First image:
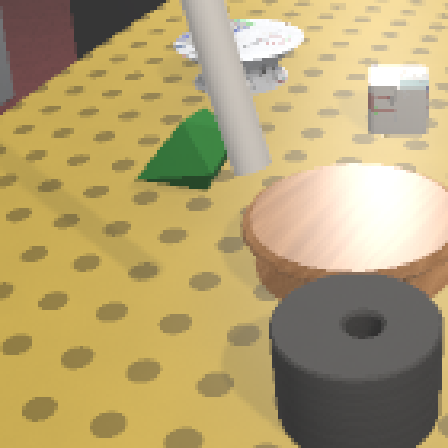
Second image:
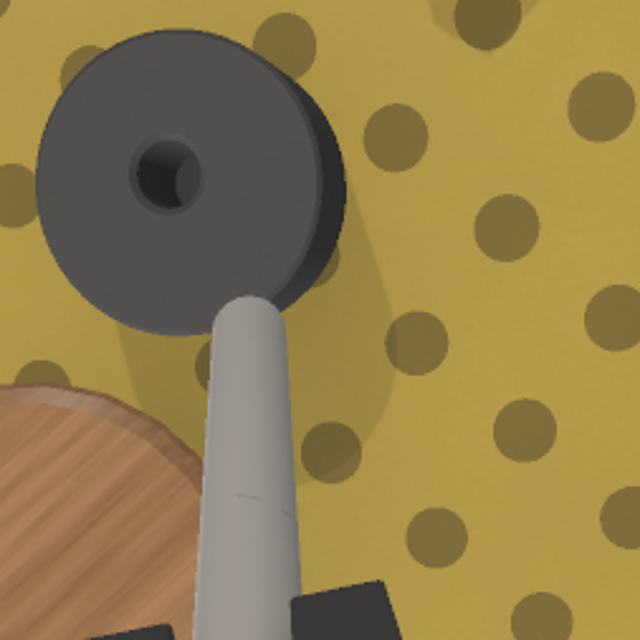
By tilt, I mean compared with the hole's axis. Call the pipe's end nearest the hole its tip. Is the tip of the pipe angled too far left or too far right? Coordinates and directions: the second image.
Too far left
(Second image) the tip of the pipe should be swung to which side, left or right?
right
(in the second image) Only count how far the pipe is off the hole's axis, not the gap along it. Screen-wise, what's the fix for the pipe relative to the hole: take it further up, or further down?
Take it further up on the screen.
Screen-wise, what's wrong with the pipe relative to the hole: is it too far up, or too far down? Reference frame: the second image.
It's too far down on the screen.
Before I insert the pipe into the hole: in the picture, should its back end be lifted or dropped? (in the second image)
Lifted
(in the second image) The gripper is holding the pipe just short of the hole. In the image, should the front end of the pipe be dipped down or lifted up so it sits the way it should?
down
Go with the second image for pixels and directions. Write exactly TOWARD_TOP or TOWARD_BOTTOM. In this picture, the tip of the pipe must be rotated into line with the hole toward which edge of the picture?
TOWARD_BOTTOM
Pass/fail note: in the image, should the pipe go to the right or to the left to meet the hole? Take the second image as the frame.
To the left
